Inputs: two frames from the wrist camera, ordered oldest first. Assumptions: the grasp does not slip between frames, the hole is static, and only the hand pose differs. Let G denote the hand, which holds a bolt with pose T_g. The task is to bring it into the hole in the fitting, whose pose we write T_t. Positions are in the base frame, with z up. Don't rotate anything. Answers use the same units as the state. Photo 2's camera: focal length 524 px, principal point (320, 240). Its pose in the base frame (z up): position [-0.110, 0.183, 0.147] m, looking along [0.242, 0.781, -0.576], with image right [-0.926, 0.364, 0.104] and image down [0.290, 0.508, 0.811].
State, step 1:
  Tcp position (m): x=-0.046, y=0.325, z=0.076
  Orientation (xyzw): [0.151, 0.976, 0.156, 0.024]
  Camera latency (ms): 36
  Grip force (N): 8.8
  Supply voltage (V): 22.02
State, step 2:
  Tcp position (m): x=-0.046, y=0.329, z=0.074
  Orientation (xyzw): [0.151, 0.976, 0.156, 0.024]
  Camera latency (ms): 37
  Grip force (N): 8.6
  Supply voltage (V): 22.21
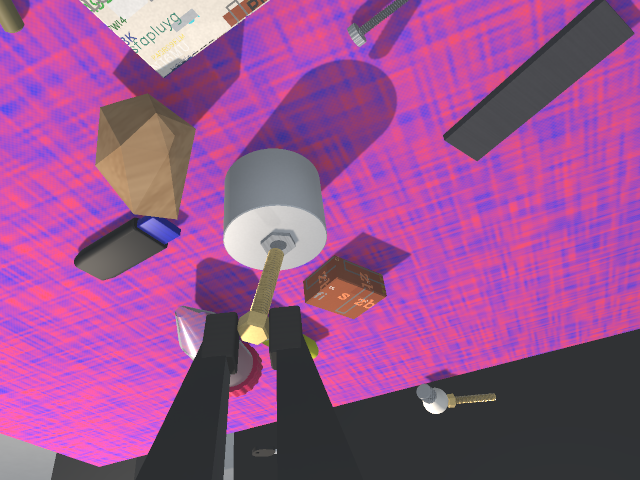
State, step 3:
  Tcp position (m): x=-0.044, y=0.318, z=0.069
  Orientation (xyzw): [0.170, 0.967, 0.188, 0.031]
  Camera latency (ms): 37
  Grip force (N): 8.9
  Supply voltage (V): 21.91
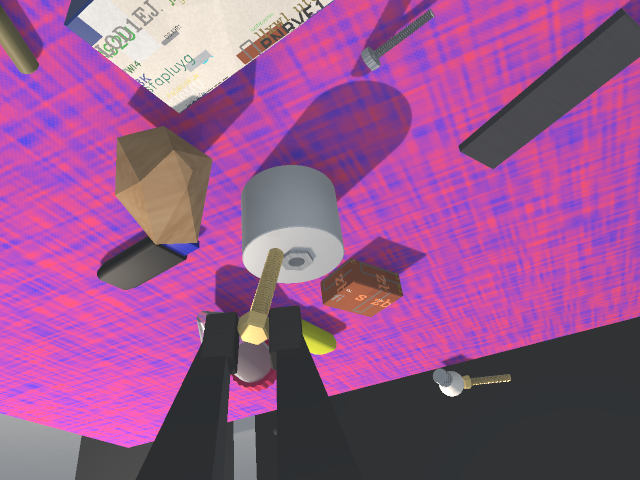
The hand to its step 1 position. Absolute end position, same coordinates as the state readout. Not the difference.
x=-0.046, y=0.325, z=0.076
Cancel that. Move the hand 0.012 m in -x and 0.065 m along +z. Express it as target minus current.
x=-0.012, y=0.000, z=0.065
